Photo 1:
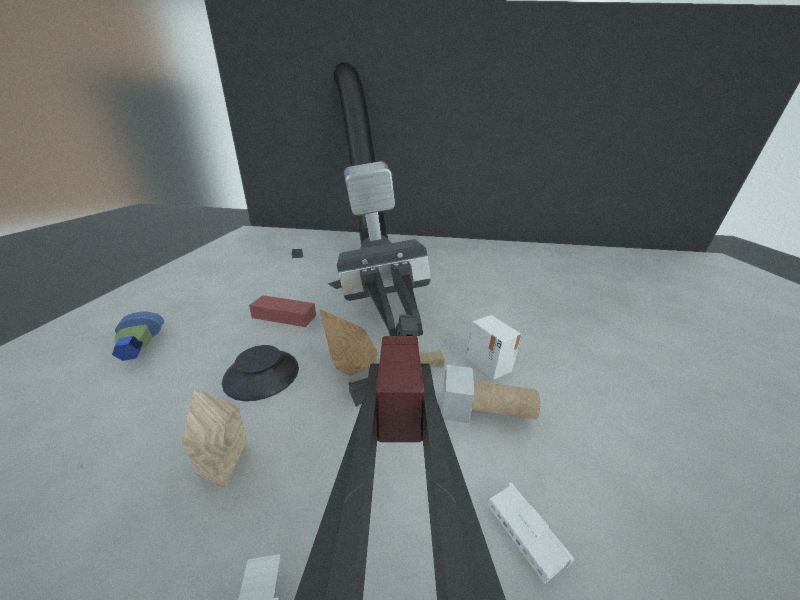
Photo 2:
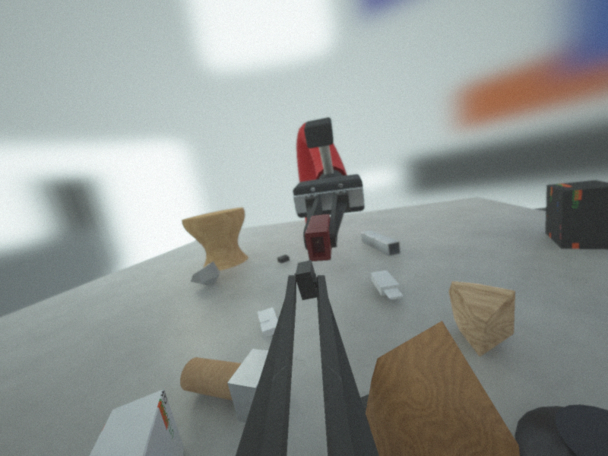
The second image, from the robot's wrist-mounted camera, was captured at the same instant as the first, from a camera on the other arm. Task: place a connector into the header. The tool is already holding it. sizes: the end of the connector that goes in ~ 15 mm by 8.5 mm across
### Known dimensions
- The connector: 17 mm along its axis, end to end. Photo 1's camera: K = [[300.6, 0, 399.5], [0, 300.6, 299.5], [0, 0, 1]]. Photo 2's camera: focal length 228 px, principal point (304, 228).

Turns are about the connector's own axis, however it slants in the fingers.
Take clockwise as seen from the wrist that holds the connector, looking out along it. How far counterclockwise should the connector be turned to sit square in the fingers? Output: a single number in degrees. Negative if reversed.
-15
